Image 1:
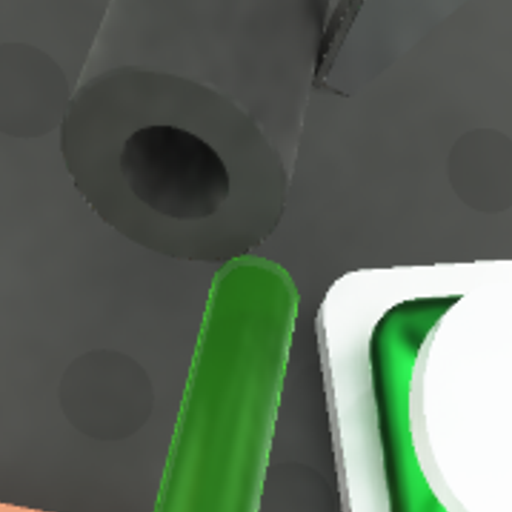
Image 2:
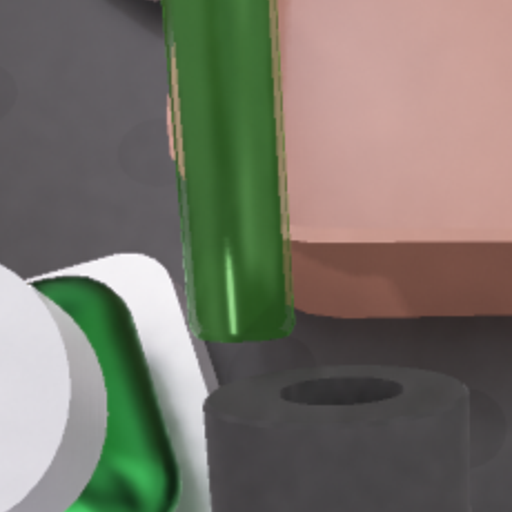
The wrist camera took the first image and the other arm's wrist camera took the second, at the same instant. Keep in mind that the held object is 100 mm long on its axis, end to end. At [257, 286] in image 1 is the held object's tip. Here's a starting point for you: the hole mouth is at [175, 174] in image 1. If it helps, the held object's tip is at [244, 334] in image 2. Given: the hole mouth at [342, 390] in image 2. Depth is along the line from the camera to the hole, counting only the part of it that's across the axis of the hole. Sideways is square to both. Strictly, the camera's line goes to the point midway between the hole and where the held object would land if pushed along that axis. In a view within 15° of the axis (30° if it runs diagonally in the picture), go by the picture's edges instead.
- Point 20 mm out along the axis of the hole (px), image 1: [133, 309]
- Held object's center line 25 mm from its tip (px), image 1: [218, 460]
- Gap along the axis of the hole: 3.8 mm
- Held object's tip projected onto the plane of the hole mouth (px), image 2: [246, 371]
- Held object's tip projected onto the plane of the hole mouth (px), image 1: [262, 263]

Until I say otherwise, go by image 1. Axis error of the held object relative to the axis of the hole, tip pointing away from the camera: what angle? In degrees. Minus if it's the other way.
0

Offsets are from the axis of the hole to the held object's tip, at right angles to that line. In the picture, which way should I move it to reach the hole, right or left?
left

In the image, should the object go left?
Yes

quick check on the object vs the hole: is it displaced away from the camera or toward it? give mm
away from the camera, 7.7 mm

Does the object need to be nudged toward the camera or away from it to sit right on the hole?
Toward it

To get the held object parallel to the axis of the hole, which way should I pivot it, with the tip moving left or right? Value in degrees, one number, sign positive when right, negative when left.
0

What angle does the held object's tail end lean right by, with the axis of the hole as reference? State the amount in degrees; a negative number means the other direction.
0

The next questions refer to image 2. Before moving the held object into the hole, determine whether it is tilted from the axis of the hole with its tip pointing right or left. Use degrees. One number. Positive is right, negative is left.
0
